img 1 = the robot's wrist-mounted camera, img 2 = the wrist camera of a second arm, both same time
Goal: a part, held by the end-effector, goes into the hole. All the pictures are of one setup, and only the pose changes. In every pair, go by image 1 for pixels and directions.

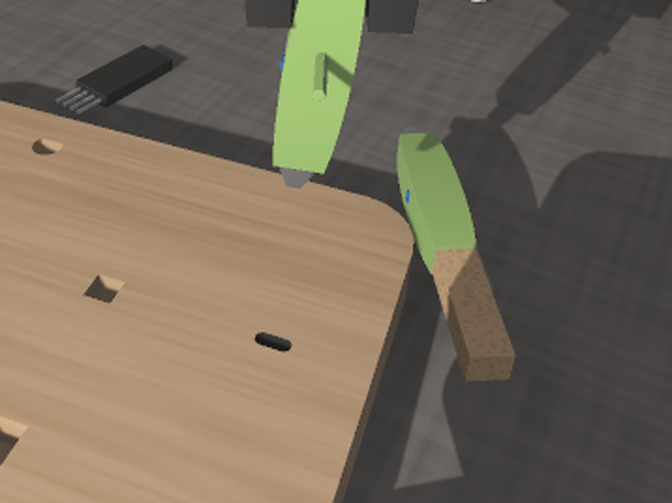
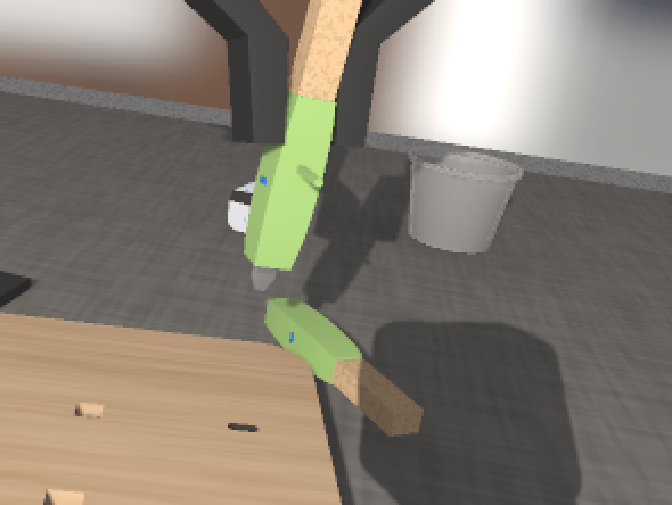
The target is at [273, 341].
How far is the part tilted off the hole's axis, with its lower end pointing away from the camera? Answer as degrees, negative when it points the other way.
0
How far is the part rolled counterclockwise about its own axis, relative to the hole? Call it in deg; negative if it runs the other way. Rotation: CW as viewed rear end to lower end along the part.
16
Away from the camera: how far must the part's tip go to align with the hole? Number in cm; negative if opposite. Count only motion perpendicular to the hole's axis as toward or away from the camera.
-0.66
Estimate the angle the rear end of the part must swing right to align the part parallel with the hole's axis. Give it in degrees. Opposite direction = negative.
-6
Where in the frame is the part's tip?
[293, 186]

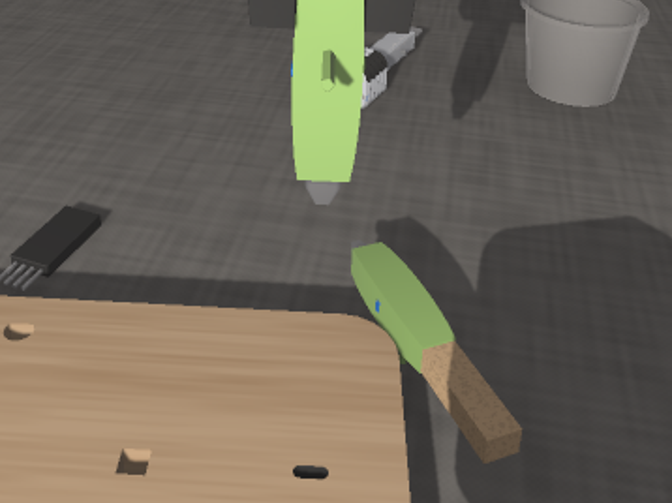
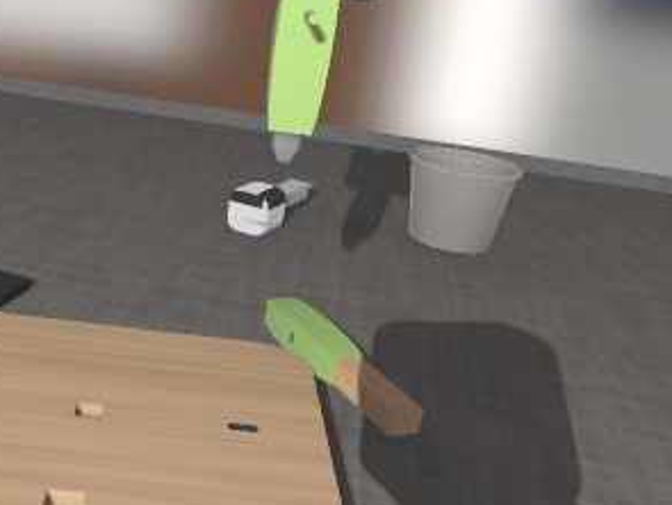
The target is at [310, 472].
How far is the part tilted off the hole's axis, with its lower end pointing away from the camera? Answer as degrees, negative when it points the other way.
0
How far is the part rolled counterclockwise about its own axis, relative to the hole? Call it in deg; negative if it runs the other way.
0
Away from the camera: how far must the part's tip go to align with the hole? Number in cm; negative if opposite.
0.00
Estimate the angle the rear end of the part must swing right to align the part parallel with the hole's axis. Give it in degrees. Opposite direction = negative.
0
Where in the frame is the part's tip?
[322, 203]

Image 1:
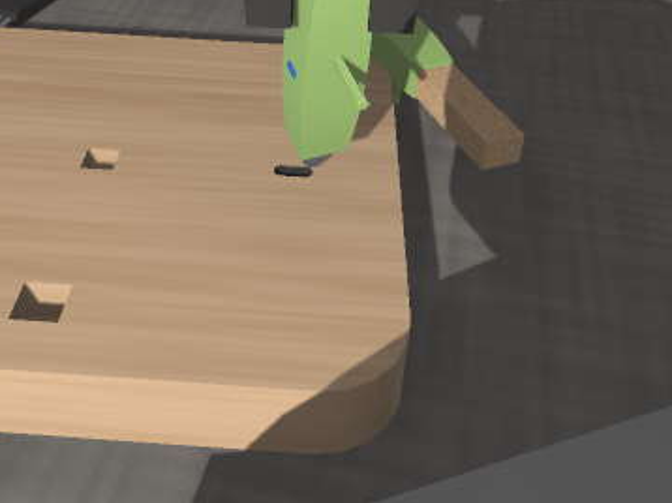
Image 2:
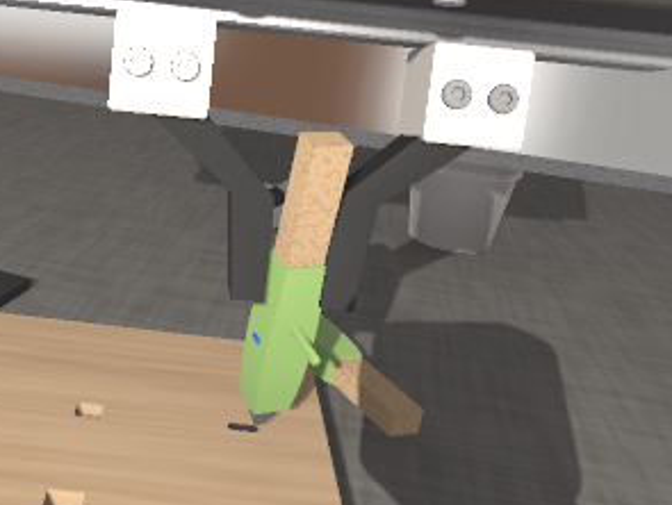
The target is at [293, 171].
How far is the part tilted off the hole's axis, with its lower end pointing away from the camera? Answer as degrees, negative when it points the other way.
11
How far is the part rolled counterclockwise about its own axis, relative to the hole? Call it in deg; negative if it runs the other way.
23
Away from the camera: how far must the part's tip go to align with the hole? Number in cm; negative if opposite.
-0.02
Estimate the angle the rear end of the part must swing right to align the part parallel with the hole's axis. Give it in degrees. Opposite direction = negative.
-2
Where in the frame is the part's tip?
[313, 165]

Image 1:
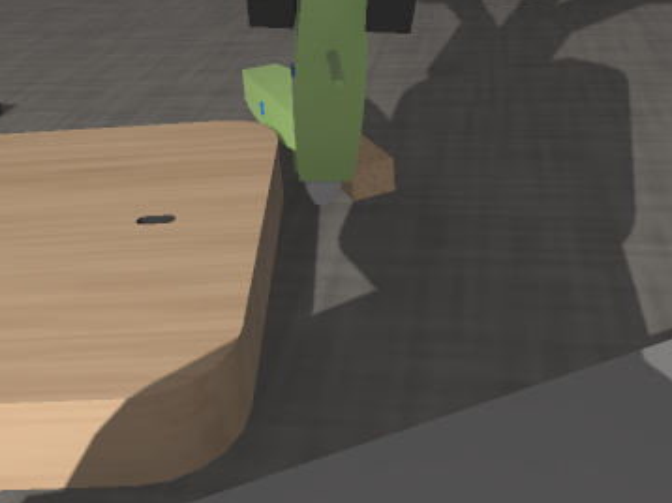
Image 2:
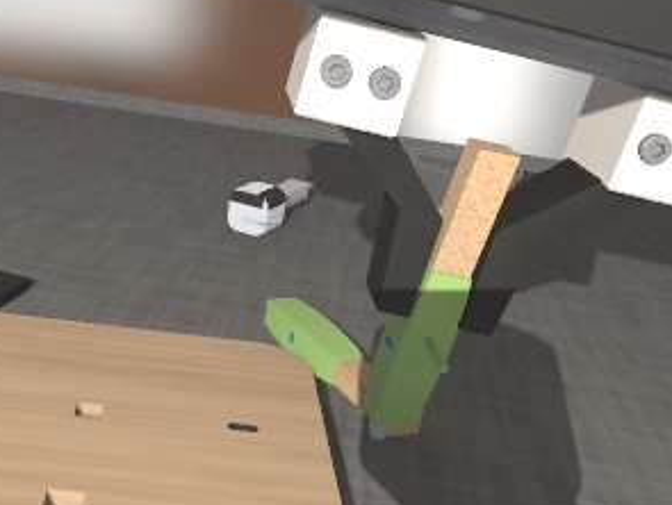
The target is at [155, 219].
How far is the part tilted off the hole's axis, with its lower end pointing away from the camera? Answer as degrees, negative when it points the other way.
8
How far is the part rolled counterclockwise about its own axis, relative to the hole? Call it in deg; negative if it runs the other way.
6
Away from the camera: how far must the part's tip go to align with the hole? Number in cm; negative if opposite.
0.70
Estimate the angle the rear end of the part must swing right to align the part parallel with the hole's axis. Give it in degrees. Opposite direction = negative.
-5
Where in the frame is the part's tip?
[322, 203]

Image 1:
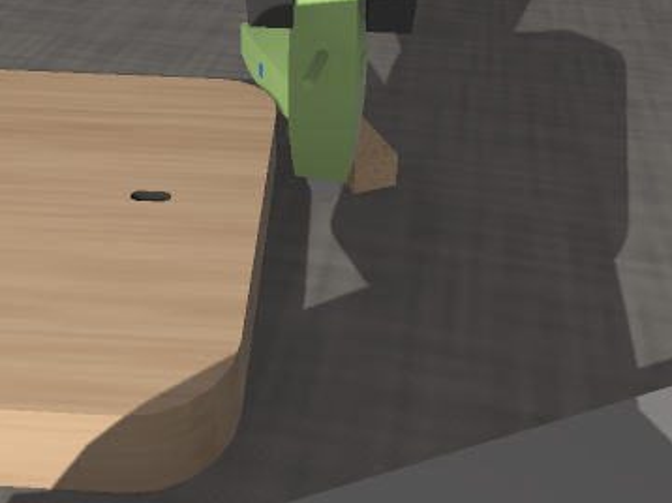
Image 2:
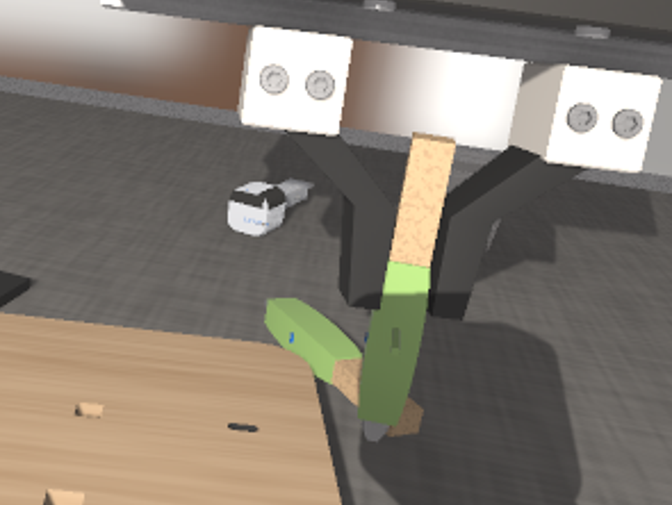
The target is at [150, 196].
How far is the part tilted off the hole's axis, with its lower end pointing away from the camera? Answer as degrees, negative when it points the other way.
1
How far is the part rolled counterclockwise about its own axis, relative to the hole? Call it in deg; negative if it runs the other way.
-11
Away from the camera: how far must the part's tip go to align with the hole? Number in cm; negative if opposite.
0.26
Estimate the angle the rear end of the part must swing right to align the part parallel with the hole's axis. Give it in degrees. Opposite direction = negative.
0
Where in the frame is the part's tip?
[324, 201]
